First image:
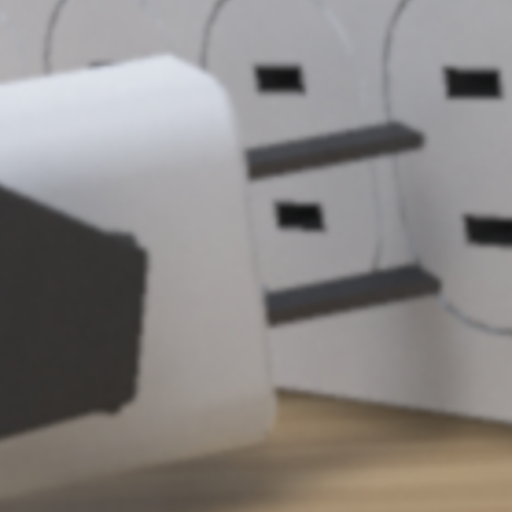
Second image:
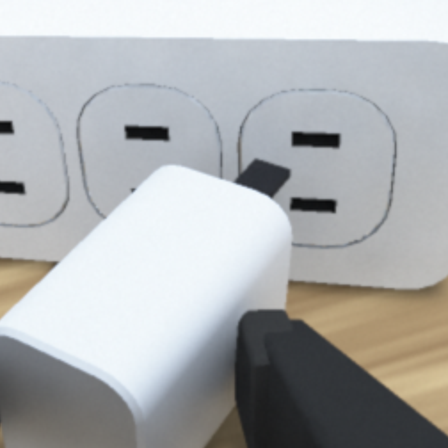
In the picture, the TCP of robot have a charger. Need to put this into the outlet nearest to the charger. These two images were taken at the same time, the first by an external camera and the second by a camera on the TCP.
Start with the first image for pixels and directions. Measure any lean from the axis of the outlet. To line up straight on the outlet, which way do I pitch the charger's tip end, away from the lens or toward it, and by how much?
Away from the lens, 19°

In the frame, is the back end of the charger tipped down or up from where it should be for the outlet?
up

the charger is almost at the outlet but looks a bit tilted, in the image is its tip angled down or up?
its tip is angled down.

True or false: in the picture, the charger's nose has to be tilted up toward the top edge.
True

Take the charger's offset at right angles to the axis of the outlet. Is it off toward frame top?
No

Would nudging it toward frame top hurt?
No

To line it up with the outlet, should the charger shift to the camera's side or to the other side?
the camera's side

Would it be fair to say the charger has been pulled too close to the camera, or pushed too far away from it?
pushed

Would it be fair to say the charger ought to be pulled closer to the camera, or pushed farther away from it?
pulled
